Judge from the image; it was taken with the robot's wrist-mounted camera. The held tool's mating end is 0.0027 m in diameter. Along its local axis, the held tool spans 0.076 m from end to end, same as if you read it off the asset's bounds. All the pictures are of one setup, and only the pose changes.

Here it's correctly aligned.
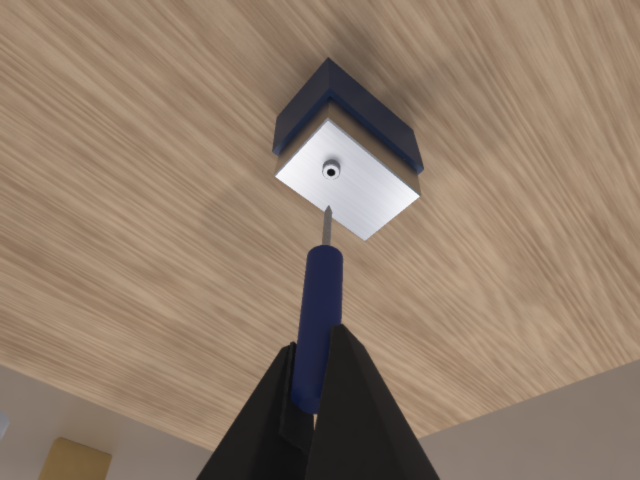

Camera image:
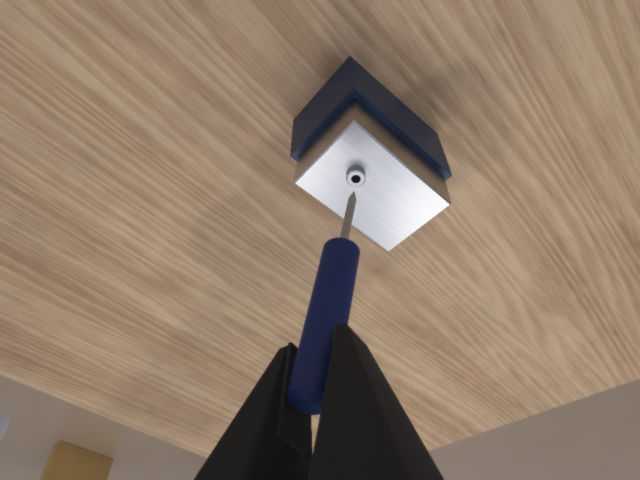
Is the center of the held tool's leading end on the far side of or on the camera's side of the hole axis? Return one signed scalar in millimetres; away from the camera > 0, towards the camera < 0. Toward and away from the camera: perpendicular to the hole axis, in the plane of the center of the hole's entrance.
-1.7
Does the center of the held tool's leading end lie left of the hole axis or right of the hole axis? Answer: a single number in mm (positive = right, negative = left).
-0.7
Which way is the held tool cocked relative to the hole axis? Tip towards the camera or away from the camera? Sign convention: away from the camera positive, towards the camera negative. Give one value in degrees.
-6
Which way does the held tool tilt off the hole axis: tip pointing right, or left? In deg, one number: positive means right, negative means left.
7
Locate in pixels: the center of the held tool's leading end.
(353, 191)

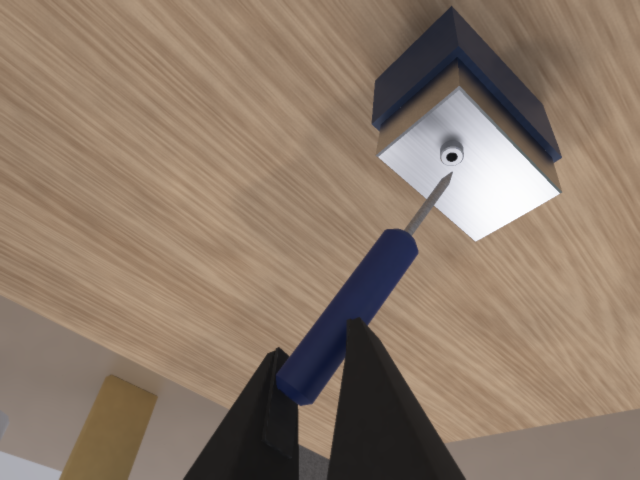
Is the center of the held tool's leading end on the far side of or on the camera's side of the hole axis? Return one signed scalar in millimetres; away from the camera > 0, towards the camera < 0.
0.0
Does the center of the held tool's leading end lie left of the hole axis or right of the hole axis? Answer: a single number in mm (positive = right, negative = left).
0.0
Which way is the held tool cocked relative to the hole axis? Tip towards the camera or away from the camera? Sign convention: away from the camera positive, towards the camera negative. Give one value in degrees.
-13
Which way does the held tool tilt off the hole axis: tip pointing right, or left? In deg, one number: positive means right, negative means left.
30
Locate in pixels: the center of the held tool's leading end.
(452, 171)

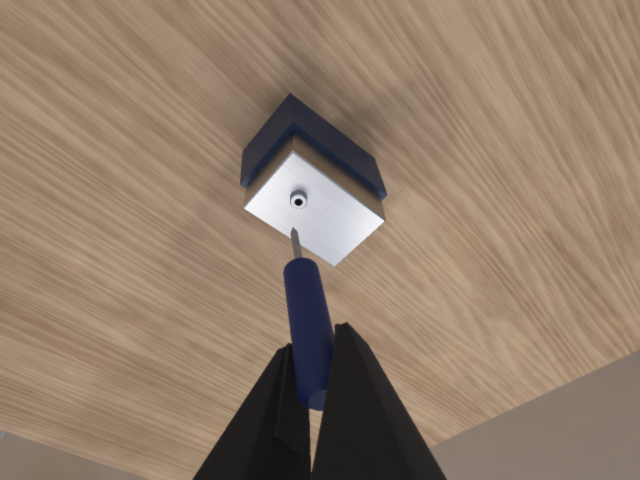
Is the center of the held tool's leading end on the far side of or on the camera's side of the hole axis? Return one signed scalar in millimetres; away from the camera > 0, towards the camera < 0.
-2.1
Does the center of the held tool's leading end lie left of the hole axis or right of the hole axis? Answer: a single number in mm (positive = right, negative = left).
-1.8
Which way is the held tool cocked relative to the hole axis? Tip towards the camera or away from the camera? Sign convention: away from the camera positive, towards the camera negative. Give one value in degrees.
5
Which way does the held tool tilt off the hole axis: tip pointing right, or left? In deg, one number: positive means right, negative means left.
-6
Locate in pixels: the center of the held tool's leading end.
(293, 227)
